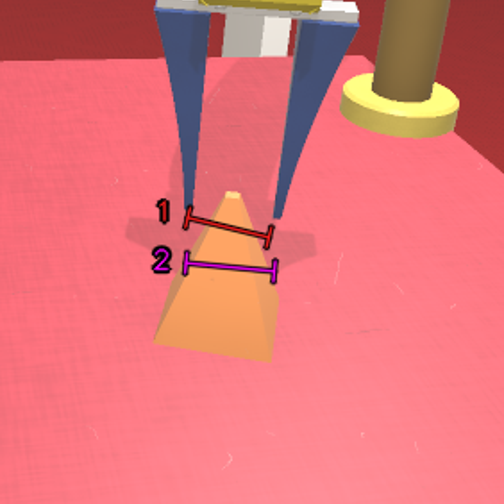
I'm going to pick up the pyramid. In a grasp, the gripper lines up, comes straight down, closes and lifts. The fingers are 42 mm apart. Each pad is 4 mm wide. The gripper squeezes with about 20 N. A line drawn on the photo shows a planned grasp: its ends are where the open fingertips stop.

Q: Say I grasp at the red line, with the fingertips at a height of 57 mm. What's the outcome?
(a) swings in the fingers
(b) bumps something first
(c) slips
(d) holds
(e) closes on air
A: d
